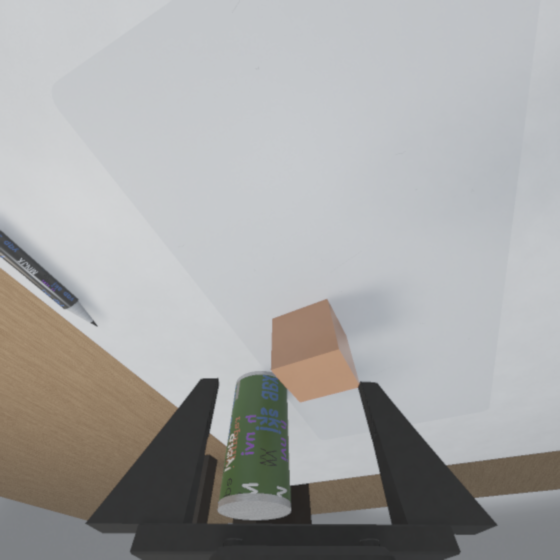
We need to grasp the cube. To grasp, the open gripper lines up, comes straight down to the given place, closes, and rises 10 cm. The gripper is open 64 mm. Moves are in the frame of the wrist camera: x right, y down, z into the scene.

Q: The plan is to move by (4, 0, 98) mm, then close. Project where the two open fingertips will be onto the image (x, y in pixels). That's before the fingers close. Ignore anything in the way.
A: (251, 334) and (327, 337)

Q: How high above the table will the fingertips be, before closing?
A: 38 mm

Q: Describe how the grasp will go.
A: A finger hits the cube on the way in.

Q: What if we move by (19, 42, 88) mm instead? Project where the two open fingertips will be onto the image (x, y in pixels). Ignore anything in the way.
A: (269, 389) and (348, 391)

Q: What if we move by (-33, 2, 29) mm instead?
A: (172, 365) and (285, 367)

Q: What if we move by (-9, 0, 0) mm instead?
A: (200, 380) and (340, 384)

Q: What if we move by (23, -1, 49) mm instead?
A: (273, 349) and (371, 351)

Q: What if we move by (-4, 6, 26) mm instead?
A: (223, 373) and (337, 376)

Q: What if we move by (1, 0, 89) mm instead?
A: (247, 336) and (325, 339)

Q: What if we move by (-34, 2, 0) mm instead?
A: (143, 386) and (284, 389)

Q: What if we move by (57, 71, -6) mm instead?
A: (347, 552) and (492, 553)
